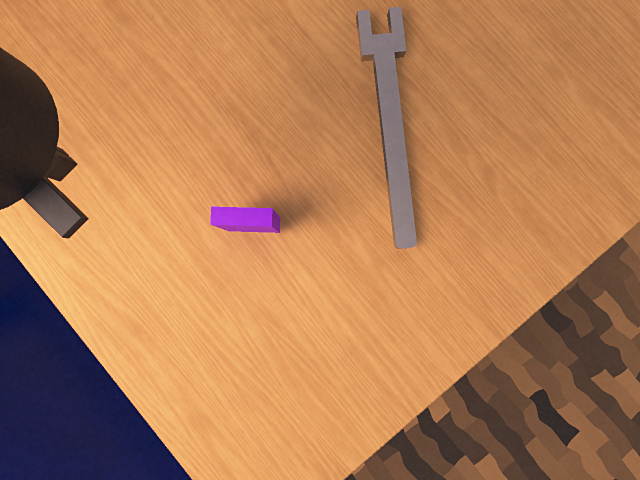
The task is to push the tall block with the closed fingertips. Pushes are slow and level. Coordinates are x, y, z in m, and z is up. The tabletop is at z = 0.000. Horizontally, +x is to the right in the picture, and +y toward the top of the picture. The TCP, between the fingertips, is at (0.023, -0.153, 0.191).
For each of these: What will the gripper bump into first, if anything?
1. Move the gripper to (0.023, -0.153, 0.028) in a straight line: Nothing
